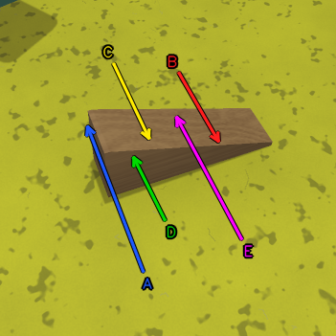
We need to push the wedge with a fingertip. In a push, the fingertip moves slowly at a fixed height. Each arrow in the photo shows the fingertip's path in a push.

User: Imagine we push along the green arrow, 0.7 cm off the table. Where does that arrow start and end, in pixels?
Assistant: From (164, 220) to (133, 157)

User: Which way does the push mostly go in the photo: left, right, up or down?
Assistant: up

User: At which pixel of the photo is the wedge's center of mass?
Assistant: (162, 144)

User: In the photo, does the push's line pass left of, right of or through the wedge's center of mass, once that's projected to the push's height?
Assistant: Left of it

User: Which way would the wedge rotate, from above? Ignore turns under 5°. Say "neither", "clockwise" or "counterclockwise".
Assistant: clockwise
